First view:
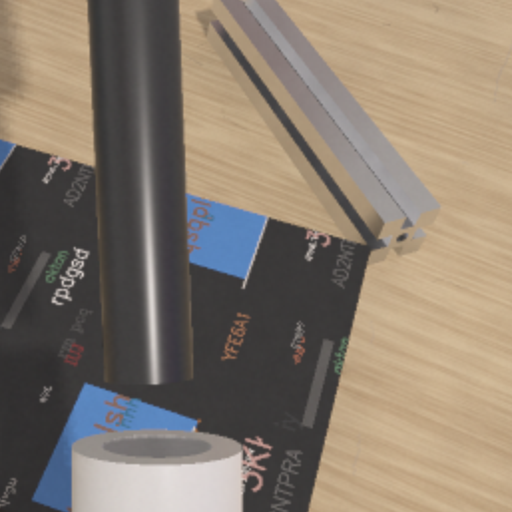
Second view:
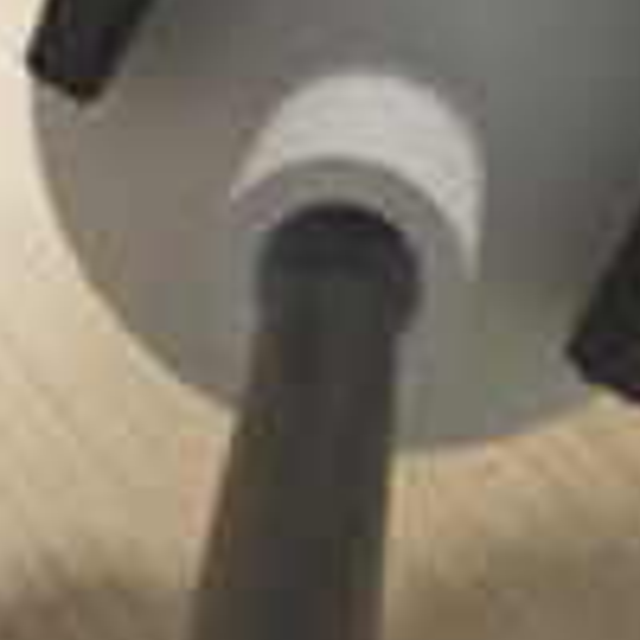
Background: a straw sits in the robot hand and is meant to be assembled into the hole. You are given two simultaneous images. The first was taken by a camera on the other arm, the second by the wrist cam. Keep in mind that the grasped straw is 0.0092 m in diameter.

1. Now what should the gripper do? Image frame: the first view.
Tilt the straw's tail end 3 degrees to the right, pivoting on its tip. Shift the straw 0.8 mm to the right and 1.5 mm nearer to the camera. Then guide it straight in.

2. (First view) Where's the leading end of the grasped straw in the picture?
[149, 378]

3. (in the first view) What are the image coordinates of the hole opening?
[156, 445]

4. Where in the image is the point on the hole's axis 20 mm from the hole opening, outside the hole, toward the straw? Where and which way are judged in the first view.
[157, 248]

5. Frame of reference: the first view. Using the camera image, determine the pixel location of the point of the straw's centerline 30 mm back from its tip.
[136, 83]

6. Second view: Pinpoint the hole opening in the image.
[337, 283]

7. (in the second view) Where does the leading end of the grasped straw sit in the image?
[327, 340]

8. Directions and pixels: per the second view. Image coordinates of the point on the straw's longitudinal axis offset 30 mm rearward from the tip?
[296, 541]

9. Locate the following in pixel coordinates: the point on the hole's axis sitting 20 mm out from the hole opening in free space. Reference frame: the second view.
[308, 385]

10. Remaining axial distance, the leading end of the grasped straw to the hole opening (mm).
6.7 mm

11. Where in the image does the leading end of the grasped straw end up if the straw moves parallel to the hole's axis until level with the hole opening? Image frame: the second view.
[336, 308]

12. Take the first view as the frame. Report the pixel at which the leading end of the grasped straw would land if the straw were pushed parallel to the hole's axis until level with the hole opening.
[148, 442]
